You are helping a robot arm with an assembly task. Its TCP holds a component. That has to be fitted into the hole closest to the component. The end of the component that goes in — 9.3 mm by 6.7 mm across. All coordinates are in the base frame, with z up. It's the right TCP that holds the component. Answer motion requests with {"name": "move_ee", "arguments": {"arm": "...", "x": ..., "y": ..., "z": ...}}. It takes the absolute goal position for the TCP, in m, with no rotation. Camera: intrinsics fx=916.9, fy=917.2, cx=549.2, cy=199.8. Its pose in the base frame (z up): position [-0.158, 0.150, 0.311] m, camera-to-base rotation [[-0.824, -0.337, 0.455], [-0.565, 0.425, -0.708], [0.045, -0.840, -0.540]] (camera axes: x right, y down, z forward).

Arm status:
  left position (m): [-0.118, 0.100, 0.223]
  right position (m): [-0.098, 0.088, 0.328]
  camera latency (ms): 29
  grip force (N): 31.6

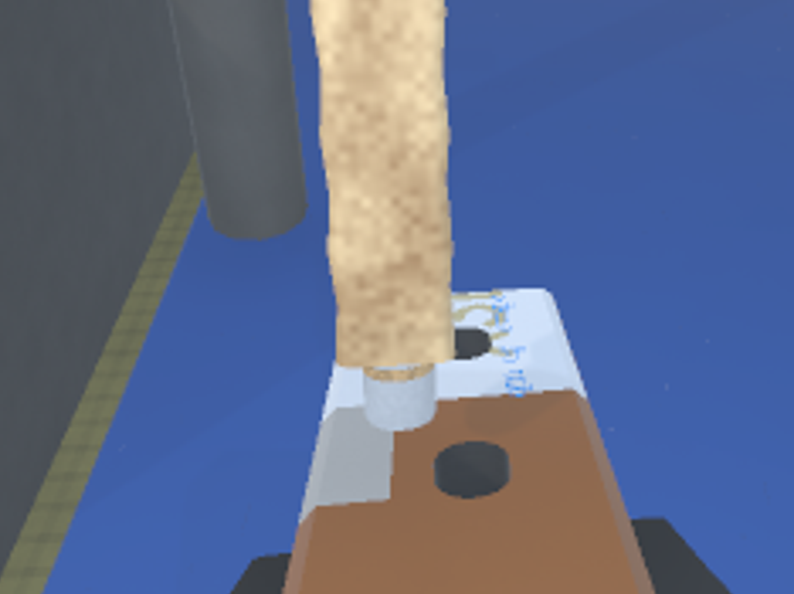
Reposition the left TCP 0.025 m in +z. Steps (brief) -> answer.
Now at [-0.118, 0.100, 0.223]
Move by [0.000, 0.000, 0.025]
x: -0.118 + 0.000 = -0.118
y: 0.100 + 0.000 = 0.100
z: 0.223 + 0.025 = 0.248
Answer: {"name": "move_ee", "arguments": {"arm": "left", "x": -0.118, "y": 0.100, "z": 0.248}}
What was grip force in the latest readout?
31.6 N
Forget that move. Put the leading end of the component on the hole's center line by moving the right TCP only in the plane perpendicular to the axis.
{"name": "move_ee", "arguments": {"arm": "right", "x": -0.103, "y": 0.084, "z": 0.328}}
